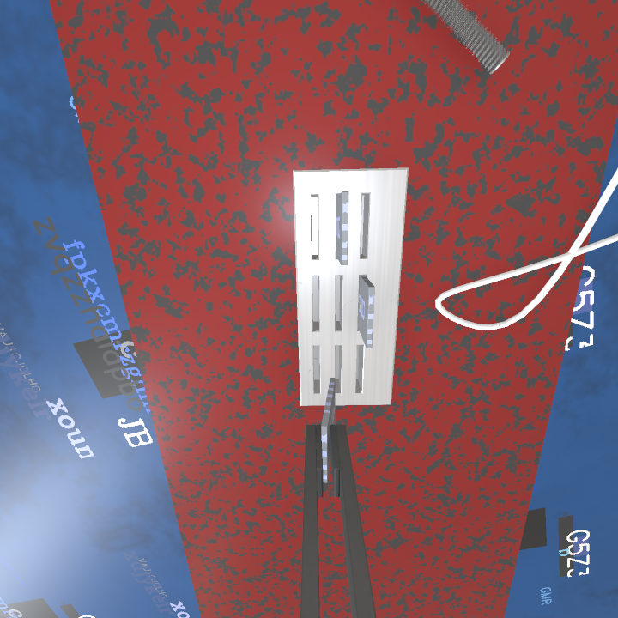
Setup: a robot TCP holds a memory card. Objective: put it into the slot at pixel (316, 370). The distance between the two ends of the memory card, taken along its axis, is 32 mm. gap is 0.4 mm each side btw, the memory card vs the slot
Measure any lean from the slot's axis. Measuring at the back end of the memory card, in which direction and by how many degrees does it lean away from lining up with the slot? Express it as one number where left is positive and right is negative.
+8.9°
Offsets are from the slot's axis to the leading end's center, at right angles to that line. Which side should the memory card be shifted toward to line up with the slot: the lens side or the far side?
the lens side
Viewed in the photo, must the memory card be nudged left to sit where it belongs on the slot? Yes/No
Yes
